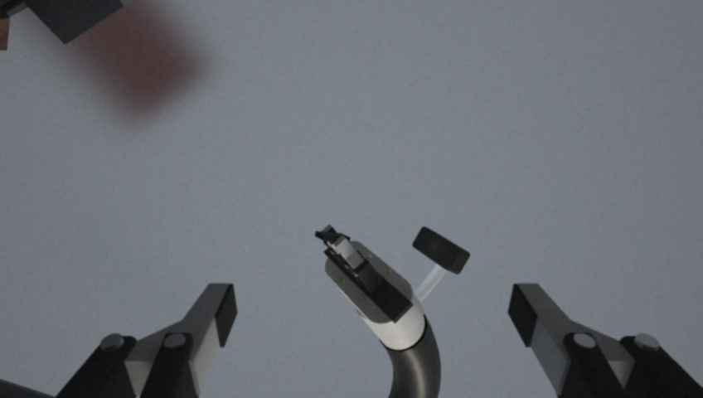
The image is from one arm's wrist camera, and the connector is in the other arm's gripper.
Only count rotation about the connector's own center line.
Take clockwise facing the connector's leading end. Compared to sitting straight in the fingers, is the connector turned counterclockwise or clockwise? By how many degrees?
counterclockwise, 10°
